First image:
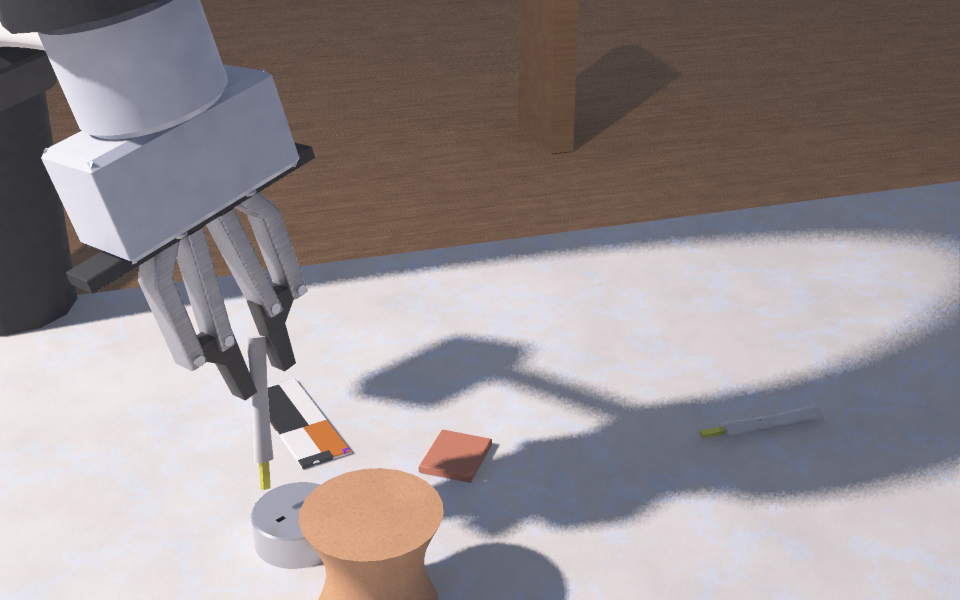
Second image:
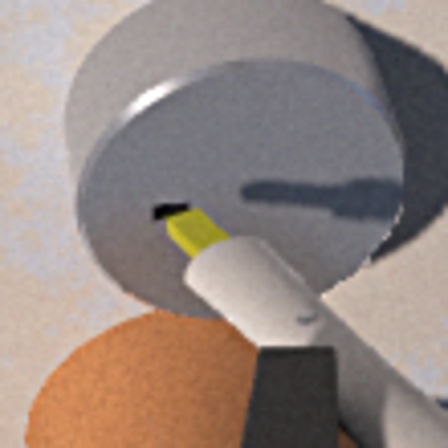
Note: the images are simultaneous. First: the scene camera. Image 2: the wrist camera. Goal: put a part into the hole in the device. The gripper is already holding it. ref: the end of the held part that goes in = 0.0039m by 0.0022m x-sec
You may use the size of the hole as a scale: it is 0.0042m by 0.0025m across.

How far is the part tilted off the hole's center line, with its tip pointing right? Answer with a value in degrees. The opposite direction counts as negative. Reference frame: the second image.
-17
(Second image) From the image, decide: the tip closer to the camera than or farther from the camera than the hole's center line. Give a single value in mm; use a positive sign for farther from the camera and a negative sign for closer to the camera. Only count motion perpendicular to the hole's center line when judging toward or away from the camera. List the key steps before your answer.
The second image: tip at (182, 221), hole at (171, 211)
The first image: tip at (265, 488), hole at (280, 519)
Let g be the gap along the axis, d the offset away from the second image's camera, and s the offset to the right in the second image
s ≈ 1.1 mm
In the second image it looks 1.3 mm out along the axis: 0.66 g + 0.75 d = 1.3
In the first image it looks 13.8 mm out along the axis: 0.78 g - 0.47 d + 0.41 s = 13.8
Solving: g = 11.9 mm, d = -8.7 mm
Answer: -8.7
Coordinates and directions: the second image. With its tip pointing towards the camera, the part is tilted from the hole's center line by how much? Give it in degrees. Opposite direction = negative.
-15
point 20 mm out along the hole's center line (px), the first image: (276, 482)
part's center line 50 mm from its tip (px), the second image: (394, 422)
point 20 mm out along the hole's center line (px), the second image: (195, 328)
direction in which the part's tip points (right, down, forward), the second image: [-0.41, -0.42, 0.81]
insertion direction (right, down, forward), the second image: [-0.17, -0.71, 0.69]
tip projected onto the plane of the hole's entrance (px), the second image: (168, 153)
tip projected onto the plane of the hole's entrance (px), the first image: (268, 510)
